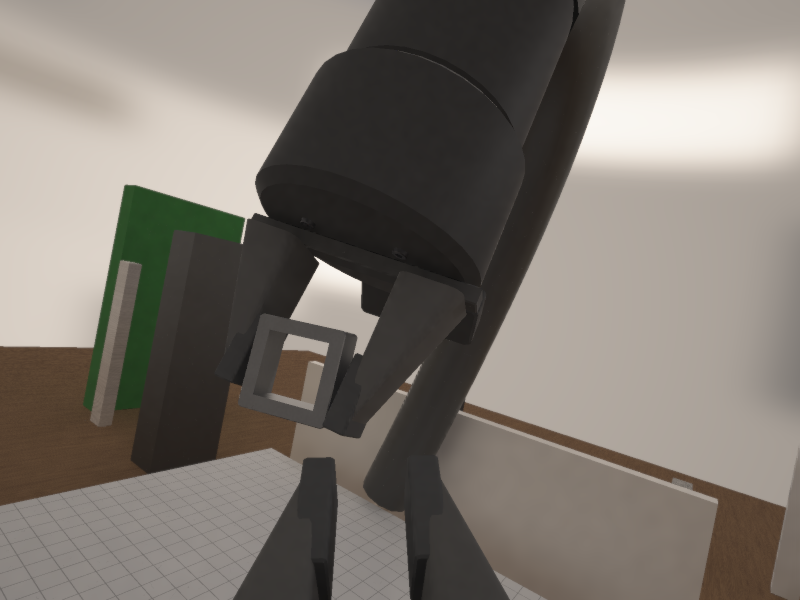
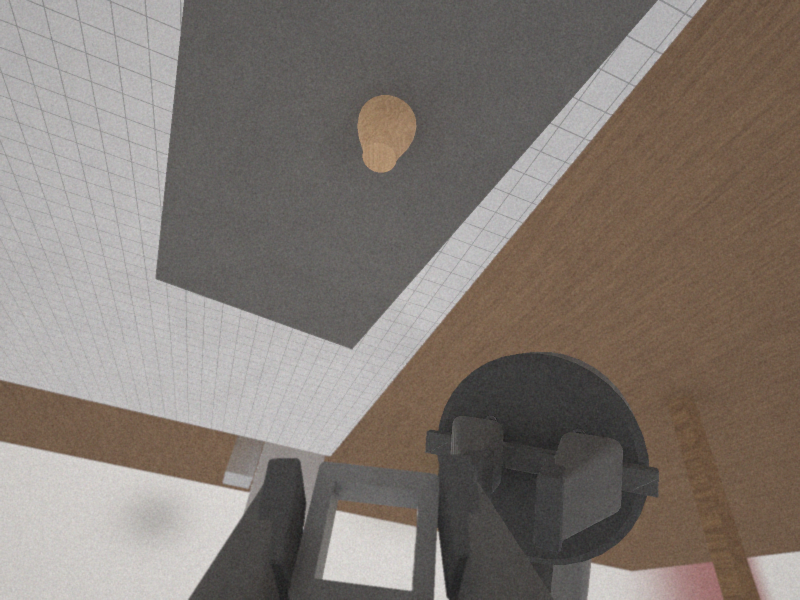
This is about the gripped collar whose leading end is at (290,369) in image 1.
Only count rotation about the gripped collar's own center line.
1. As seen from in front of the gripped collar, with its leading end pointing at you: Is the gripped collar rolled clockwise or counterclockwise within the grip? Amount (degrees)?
counterclockwise, 8.6°
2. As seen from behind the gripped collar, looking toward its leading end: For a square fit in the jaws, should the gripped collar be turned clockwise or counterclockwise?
counterclockwise
